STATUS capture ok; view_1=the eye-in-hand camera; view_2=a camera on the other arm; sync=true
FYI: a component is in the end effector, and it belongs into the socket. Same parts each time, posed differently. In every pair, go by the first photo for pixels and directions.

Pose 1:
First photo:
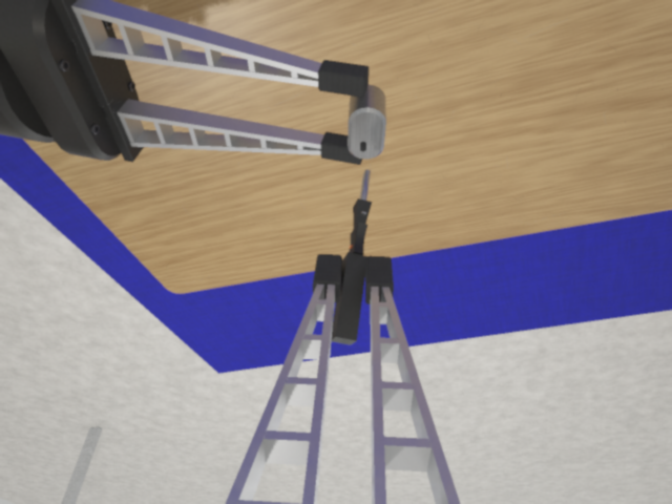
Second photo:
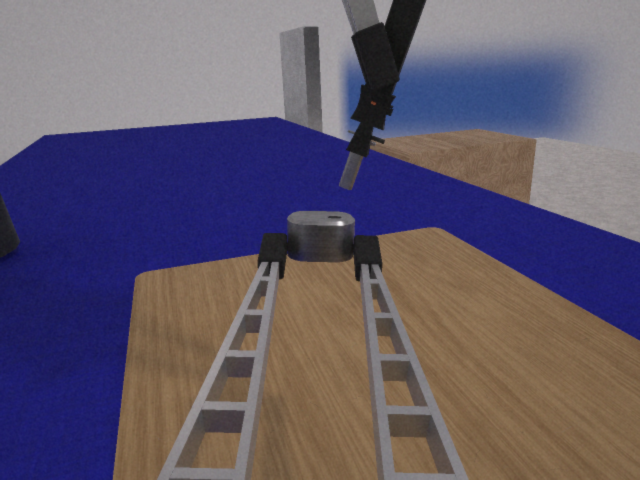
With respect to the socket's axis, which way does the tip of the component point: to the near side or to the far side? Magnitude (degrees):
near side, 16°

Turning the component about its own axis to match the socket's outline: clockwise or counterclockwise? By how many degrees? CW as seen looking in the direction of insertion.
counterclockwise, 14°
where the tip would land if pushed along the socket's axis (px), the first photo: (367, 153)
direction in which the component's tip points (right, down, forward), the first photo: [0.14, -0.92, 0.37]
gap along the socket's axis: 11.9 mm

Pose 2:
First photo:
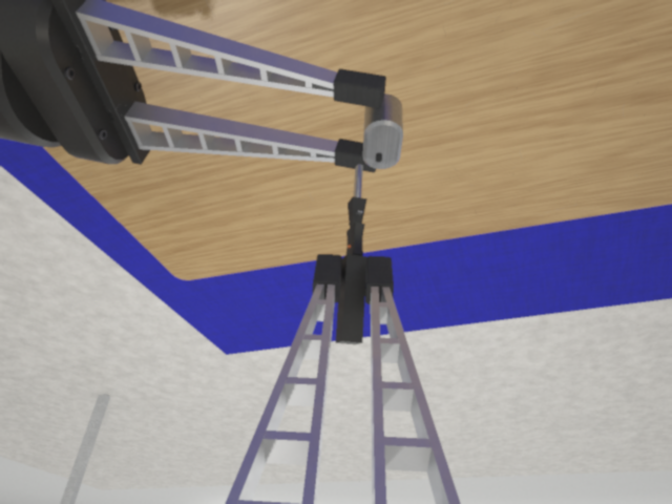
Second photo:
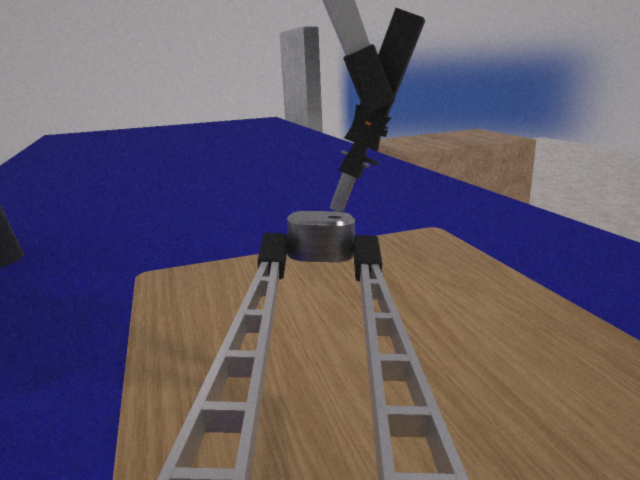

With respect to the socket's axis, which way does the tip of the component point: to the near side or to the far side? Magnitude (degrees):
near side, 18°

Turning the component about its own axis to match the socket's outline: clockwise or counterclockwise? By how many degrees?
counterclockwise, 15°
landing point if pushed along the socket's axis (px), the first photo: (359, 157)
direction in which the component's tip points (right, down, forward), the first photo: [0.07, -0.96, 0.27]
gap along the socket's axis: 5.6 mm
